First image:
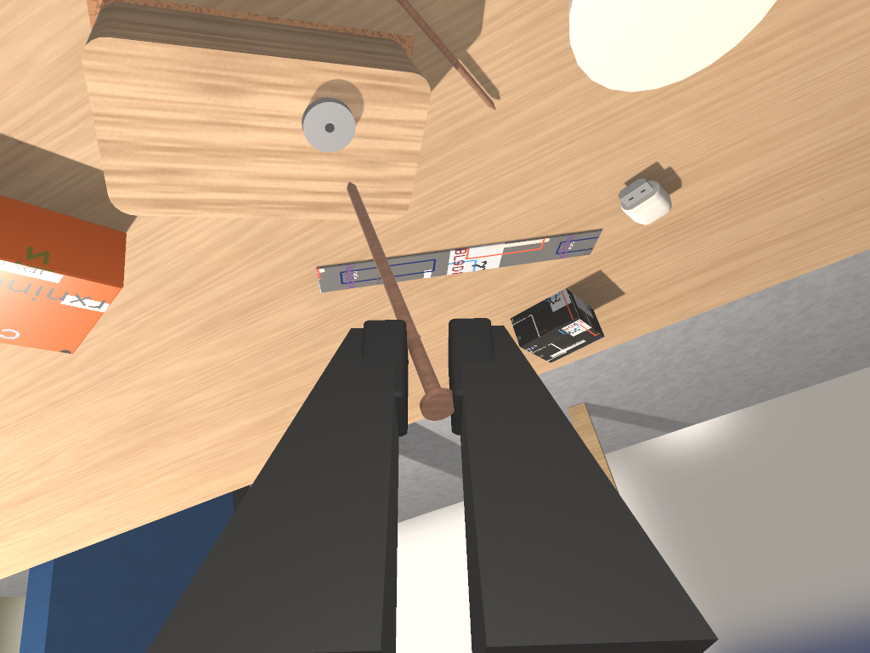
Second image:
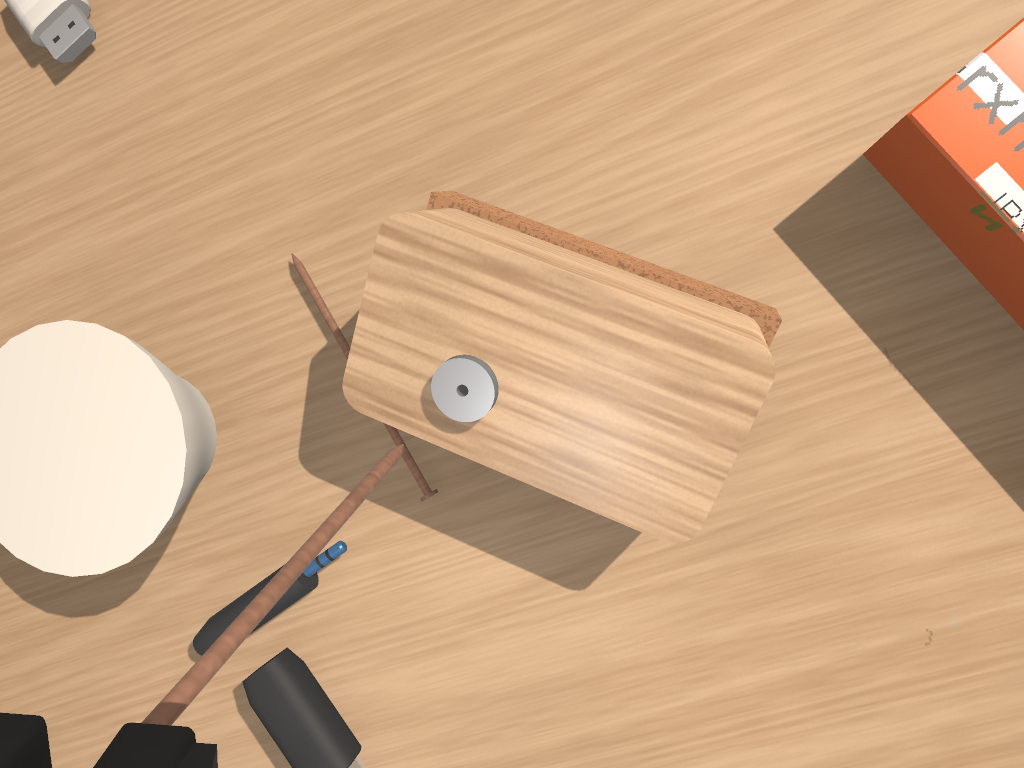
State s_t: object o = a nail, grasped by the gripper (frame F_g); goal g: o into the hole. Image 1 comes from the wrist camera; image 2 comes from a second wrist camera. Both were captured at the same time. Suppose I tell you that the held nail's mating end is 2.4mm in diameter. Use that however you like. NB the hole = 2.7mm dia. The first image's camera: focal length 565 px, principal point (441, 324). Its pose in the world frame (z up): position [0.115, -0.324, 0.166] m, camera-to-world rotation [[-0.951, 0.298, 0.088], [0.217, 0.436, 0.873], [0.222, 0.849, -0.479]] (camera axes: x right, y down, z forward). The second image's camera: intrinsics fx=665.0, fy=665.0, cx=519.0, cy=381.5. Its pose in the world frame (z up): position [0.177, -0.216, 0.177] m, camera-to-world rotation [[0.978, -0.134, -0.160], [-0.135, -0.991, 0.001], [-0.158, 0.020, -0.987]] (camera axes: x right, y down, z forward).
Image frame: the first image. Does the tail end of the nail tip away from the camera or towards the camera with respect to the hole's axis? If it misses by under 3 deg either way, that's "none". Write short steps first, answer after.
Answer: If it were straight, the nail would be seen about 31° from end-on
It's seen about 24° from end-on
Its tail end leans 31 - 24 = 7° towards the camera, so its tip points away from the camera
So: Towards
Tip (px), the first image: (349, 182)
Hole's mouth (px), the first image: (329, 127)
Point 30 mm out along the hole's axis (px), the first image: (348, 181)
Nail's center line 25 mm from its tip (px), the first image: (368, 229)
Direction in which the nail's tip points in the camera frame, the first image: [-0.28, -0.59, 0.76]
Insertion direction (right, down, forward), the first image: [-0.29, -0.67, 0.68]
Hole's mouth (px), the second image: (462, 390)
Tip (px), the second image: (402, 445)
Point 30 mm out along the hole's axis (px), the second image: (405, 439)
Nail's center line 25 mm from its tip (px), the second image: (329, 527)
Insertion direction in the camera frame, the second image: [0.25, -0.28, 0.93]
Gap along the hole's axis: 31.4 mm
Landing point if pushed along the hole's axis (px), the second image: (462, 392)
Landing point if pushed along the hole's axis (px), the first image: (329, 126)

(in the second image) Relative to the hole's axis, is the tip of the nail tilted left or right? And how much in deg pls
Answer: 0 deg

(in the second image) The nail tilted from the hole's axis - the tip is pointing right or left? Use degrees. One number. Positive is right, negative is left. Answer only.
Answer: 0

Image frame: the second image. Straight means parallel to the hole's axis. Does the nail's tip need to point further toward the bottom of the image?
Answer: Yes

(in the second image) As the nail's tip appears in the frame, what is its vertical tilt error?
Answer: Tip tilted up
